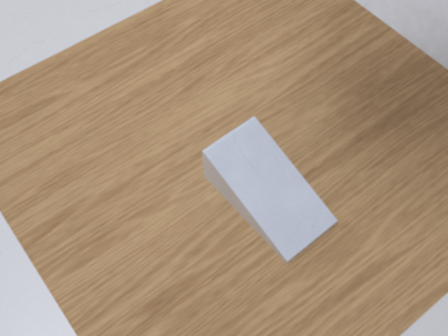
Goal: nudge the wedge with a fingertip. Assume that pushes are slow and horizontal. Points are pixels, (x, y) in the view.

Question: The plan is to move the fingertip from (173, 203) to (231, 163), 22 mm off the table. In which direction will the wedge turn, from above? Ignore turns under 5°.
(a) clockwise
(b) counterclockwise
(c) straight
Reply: a
